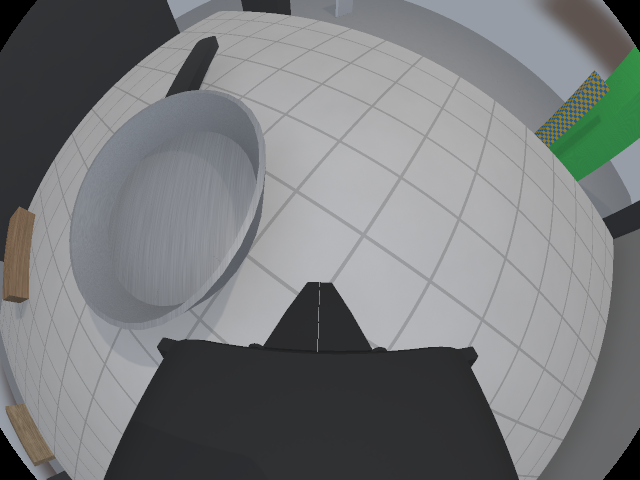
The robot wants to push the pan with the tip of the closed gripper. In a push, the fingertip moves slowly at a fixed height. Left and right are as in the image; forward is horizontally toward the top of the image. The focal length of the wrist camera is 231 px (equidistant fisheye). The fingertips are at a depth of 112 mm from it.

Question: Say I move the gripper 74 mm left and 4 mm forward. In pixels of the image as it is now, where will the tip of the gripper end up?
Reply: (187, 275)

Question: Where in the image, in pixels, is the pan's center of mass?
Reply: (163, 192)

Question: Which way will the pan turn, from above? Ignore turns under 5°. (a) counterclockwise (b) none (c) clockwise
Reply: c

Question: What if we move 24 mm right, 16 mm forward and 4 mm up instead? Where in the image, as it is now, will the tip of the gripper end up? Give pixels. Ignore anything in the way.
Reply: (368, 253)
